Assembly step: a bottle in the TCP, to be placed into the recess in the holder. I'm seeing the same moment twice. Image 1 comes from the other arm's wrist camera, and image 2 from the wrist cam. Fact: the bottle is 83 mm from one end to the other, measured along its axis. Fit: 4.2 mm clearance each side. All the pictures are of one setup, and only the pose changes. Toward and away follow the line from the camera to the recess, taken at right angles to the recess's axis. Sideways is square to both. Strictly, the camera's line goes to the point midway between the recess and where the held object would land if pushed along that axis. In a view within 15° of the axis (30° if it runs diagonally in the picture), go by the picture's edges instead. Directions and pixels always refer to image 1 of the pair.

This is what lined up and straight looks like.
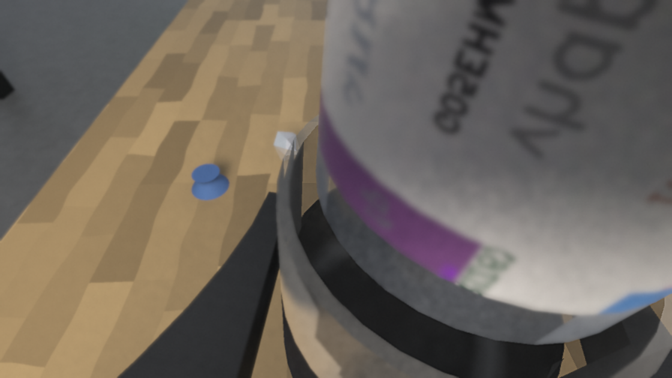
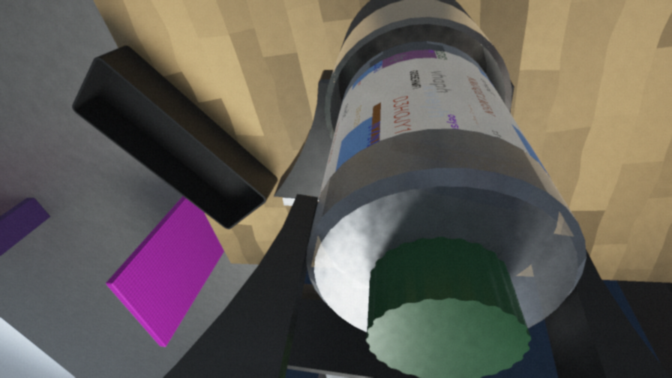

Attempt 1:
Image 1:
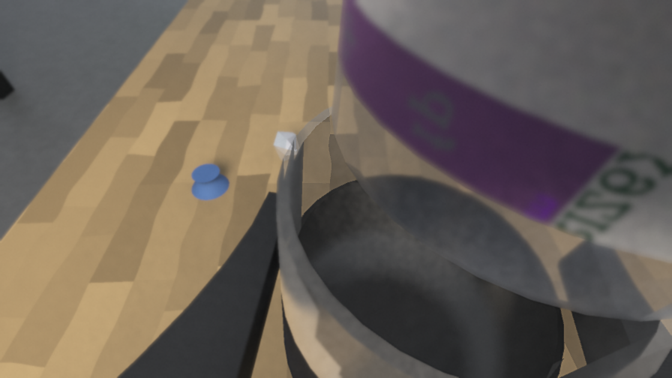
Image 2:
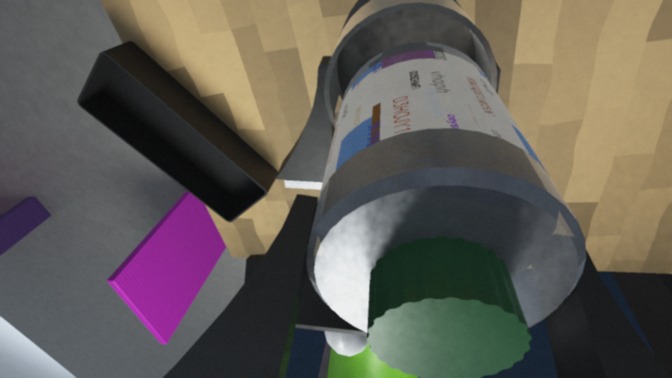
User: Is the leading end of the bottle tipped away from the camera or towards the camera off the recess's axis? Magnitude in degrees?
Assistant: 0°
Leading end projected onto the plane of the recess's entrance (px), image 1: x=477, y=201

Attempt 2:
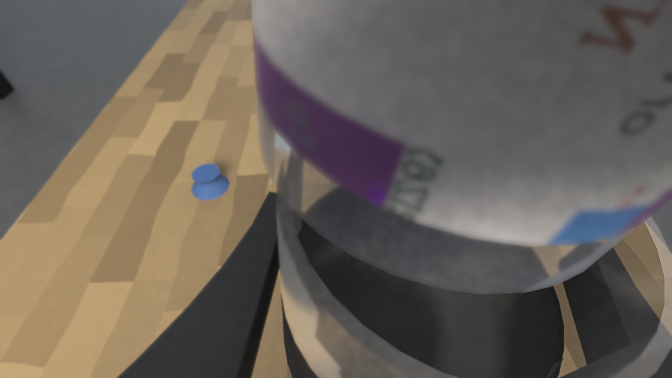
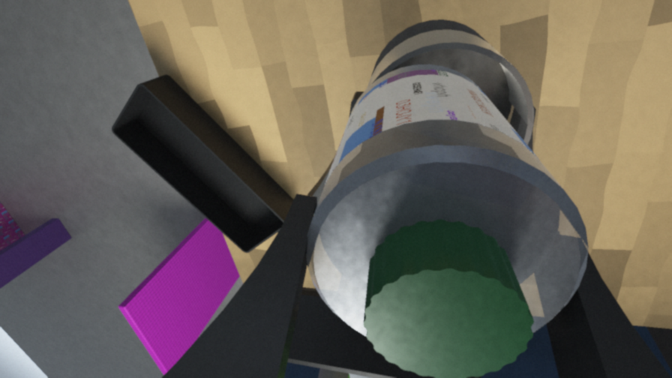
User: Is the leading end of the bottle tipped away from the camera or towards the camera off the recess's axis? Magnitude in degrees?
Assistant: 3° towards
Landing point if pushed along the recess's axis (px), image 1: x=414, y=179

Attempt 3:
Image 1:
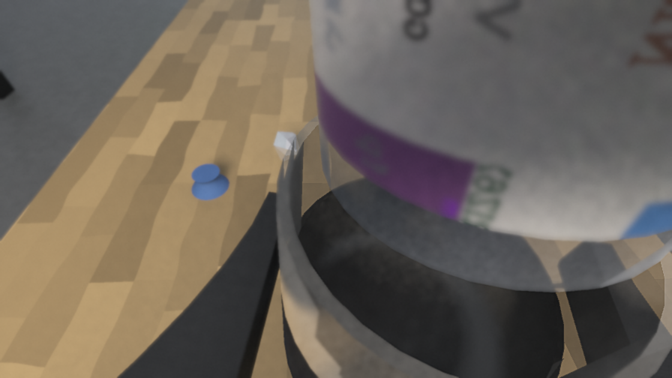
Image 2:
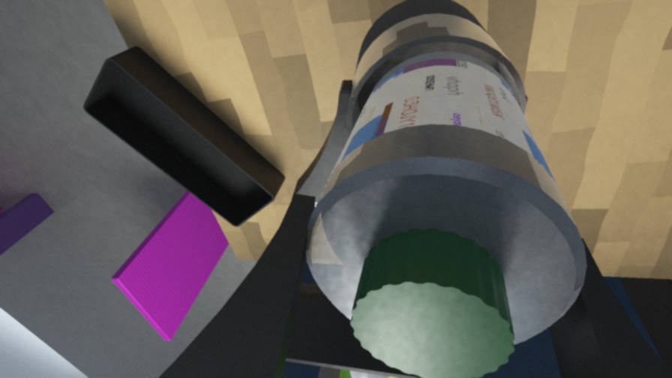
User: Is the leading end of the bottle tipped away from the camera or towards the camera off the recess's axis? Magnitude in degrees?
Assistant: 1° towards
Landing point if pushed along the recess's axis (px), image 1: x=465, y=179

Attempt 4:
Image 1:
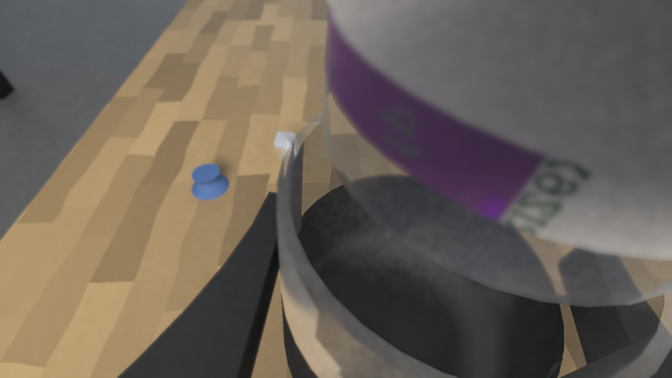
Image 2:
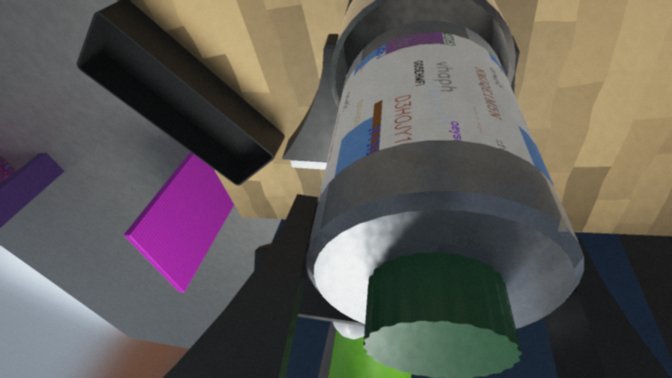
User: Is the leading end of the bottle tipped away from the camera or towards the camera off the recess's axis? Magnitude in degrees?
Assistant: 0°
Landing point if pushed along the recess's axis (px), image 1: x=466, y=190
